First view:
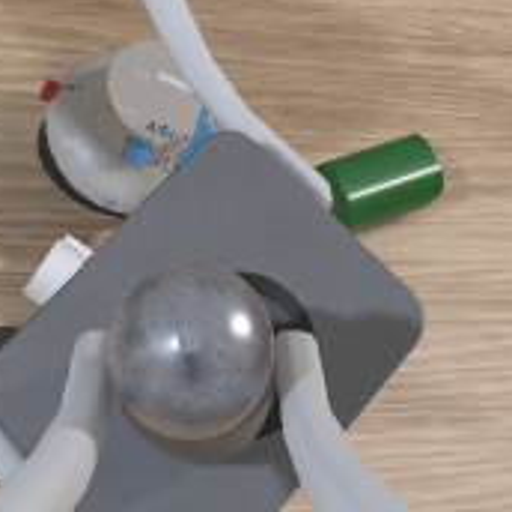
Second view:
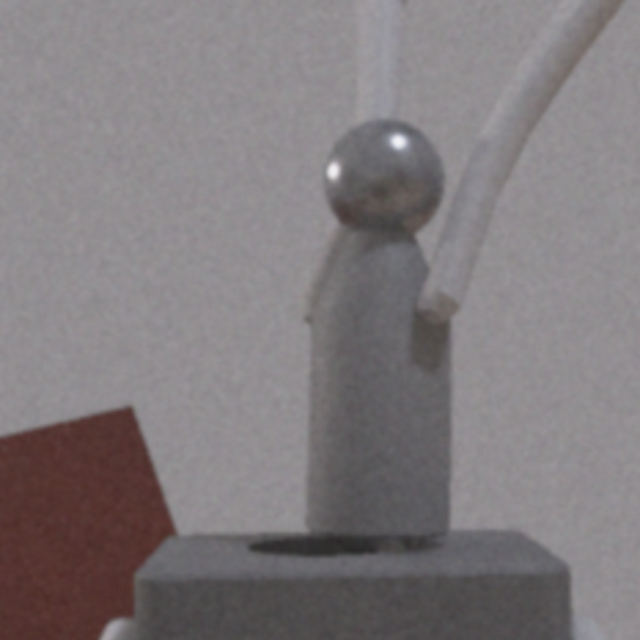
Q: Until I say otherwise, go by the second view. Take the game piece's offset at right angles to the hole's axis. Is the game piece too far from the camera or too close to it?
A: Too close to the camera, by 0.7 mm.
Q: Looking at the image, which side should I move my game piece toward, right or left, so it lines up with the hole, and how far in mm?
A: Left, 6.1 mm
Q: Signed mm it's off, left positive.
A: -6.1 mm
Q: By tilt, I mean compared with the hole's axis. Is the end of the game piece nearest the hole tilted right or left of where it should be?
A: left
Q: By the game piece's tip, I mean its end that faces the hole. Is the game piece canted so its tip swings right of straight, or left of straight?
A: Left
